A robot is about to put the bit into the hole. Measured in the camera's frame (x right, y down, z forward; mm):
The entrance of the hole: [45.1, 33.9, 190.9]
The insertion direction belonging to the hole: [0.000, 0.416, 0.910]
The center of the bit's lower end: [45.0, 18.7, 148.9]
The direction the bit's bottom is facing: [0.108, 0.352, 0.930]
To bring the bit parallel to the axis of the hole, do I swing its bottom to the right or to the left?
left
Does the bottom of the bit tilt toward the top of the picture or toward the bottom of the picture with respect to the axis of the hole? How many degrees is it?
up, 4 degrees
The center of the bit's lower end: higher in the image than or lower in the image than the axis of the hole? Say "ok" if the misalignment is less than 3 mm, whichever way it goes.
lower
